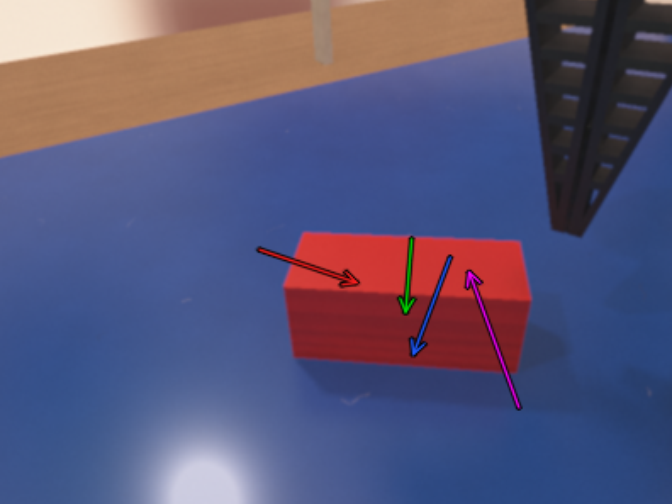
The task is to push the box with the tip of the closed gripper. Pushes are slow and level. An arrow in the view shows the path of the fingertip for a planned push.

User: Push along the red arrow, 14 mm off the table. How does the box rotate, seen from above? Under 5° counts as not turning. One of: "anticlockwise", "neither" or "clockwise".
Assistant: neither

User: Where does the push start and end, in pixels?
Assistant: From (259, 249) to (356, 282)
